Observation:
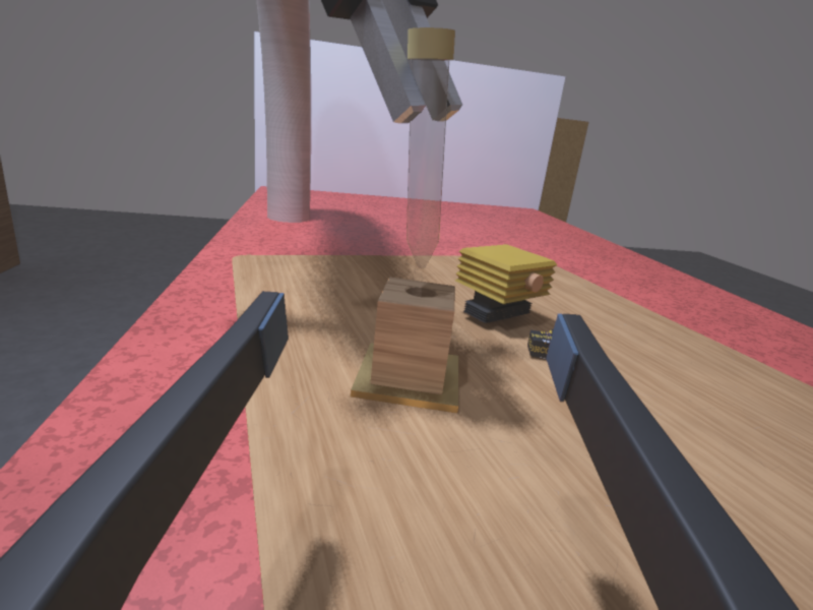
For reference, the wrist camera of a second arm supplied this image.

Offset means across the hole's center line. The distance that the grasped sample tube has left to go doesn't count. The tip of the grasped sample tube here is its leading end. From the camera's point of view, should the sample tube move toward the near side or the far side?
Toward the far side.

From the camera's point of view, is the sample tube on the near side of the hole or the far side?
The near side.

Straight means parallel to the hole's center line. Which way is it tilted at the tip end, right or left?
right

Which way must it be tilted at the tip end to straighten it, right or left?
left

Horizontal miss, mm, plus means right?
-1.8 mm

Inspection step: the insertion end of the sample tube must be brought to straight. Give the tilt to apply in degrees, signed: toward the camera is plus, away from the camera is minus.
5.1°
